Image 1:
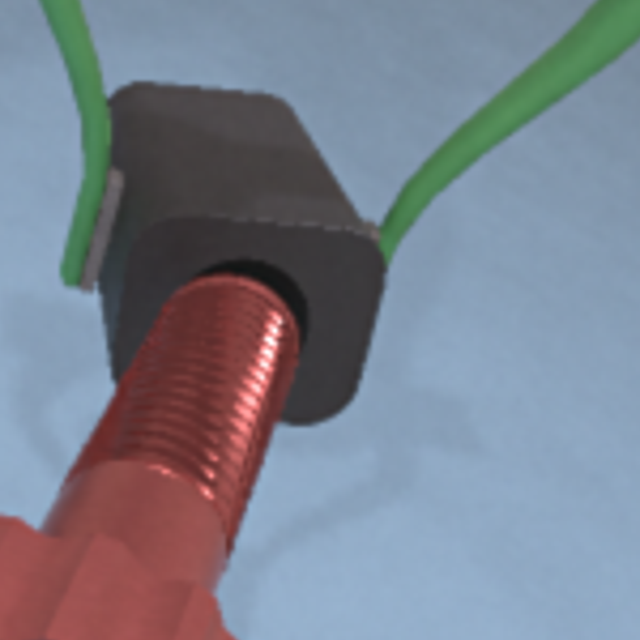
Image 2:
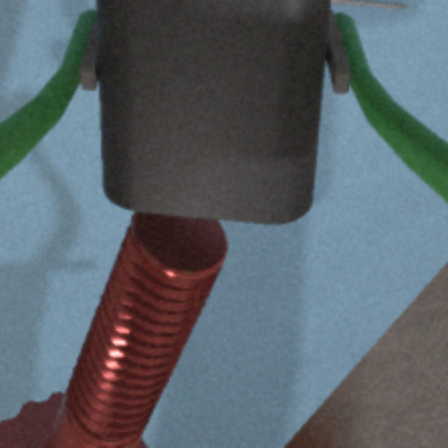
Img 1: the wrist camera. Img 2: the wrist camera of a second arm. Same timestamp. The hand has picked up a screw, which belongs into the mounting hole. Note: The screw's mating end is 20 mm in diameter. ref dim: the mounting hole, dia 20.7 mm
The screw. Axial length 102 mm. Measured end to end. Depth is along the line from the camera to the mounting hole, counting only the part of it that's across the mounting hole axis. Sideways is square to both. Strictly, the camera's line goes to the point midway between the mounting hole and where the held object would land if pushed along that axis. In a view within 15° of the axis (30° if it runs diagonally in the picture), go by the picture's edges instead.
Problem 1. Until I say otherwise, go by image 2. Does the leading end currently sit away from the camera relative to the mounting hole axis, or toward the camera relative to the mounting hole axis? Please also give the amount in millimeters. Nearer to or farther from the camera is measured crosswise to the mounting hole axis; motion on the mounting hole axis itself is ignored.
3.0 mm toward
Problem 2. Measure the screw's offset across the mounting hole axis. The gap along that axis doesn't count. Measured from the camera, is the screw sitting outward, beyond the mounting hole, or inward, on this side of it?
Inward
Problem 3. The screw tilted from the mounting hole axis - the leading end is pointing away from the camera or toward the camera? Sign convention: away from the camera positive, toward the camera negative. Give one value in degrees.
-5
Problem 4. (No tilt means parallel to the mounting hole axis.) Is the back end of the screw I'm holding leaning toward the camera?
No.
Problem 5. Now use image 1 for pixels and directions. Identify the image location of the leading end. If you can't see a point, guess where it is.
(226, 342)
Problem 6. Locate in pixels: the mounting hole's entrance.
(237, 328)
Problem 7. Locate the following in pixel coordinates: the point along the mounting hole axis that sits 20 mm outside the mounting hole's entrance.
(257, 388)
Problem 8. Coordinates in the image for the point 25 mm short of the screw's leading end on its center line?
(188, 426)
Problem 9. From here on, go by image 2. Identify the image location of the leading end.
(181, 231)
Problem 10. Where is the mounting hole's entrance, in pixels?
(205, 160)
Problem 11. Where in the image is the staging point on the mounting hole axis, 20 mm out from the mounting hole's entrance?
(203, 246)
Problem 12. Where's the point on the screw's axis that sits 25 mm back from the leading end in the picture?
(144, 318)
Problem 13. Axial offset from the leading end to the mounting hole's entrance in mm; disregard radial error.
13.9 mm
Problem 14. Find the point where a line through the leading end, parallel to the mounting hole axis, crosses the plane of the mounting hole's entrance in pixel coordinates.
(181, 169)
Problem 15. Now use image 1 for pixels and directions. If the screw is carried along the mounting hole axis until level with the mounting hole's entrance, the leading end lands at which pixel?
(214, 302)
